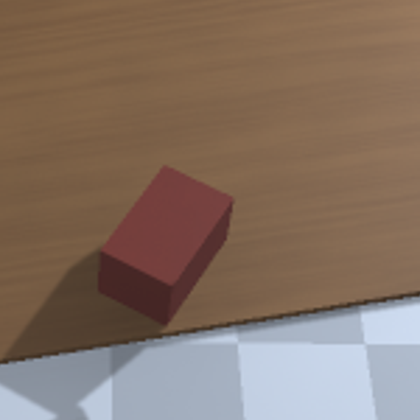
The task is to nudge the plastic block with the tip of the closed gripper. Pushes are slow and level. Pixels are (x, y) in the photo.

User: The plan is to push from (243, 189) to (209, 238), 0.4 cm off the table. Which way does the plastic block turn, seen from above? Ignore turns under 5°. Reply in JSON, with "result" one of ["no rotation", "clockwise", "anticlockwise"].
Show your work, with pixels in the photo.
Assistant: In the photo, it goes mostly down.
The center of mass is at (165, 244). Projected to the push's height, it's at (163, 257).
The push's line passes right of the center of mass.
Pushing down, right of the center of mass, turns it clockwise.
Answer: {"result": "clockwise"}
